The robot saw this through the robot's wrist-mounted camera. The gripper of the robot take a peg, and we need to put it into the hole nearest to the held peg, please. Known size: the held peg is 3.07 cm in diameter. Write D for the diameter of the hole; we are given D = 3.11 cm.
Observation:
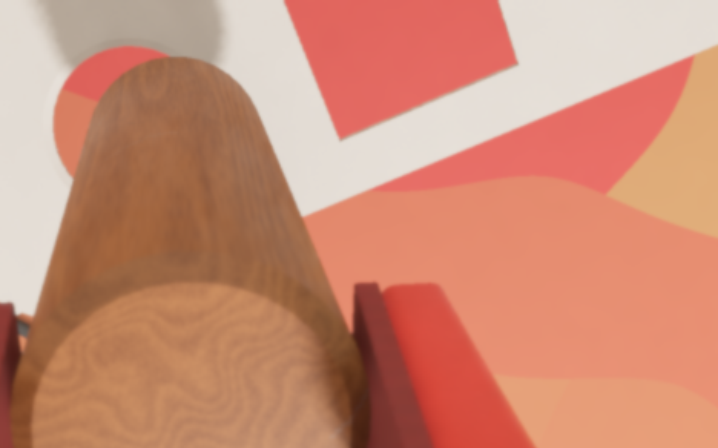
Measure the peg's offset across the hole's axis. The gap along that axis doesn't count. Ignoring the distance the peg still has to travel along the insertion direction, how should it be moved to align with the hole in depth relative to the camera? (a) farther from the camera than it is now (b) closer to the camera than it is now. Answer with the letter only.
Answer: a

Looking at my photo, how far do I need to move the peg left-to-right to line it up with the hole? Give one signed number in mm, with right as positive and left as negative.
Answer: -8.1 mm

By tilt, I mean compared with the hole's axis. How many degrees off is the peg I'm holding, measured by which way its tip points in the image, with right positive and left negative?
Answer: -3°

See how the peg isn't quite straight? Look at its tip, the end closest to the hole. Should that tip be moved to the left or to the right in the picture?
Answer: Right

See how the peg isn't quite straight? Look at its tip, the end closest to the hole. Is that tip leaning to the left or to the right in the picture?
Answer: Left

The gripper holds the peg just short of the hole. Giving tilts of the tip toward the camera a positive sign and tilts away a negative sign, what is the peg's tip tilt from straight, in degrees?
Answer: -6°
